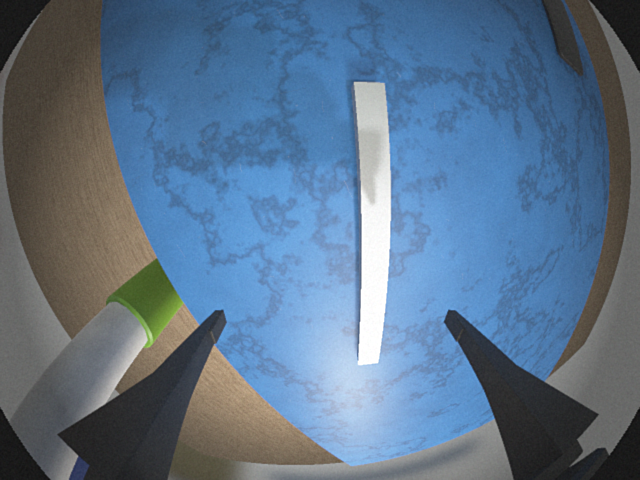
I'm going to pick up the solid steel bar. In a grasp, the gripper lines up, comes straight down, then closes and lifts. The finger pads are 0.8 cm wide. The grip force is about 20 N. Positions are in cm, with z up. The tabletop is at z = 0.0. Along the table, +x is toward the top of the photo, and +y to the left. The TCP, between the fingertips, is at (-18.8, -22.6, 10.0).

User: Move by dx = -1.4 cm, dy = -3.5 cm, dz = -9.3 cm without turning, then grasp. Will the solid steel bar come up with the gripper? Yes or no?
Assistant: Yes
